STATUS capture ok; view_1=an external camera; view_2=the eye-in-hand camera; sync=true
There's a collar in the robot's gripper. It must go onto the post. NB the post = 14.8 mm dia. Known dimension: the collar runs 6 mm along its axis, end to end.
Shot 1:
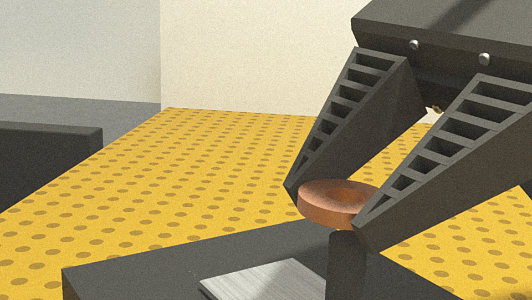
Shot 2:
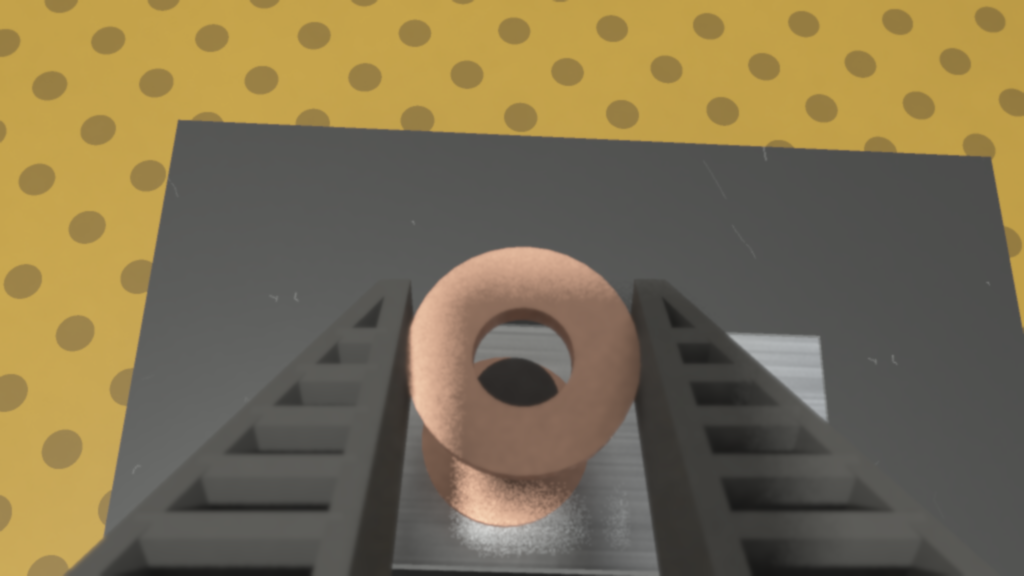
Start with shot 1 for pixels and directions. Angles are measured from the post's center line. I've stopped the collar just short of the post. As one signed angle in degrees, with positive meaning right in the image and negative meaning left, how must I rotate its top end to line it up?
-2°
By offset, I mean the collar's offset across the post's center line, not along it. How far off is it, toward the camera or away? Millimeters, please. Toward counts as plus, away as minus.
+1.6 mm
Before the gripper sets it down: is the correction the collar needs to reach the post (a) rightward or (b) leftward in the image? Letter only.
a
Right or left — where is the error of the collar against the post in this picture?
Left
